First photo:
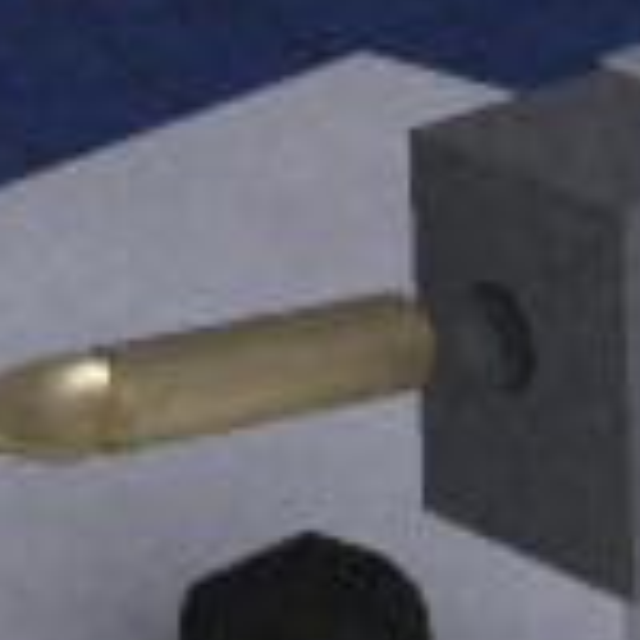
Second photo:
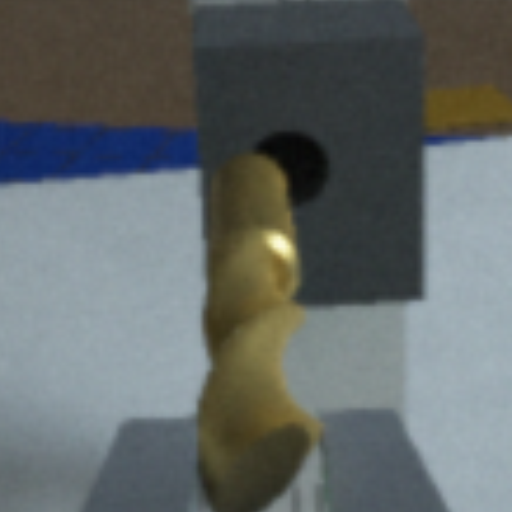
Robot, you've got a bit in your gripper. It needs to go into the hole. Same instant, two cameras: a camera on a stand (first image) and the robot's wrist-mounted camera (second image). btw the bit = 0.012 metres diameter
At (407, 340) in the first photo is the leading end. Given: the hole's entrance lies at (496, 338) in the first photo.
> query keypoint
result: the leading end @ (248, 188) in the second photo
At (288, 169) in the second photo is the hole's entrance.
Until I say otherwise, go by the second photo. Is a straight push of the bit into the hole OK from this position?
Not yet. Swing the bit's back end 6° away from the camera, pivoting on its leading end. Move the bit 0.007 m right. Then guide it straight in.
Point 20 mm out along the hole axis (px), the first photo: (358, 385)
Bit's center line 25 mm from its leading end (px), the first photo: (233, 374)
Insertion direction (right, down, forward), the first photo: [0.79, -0.24, 0.56]
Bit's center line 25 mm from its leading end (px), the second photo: (250, 232)
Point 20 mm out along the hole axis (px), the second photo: (294, 215)
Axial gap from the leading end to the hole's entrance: 0.008 m
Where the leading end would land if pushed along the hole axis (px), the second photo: (247, 171)
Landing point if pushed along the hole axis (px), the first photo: (458, 323)
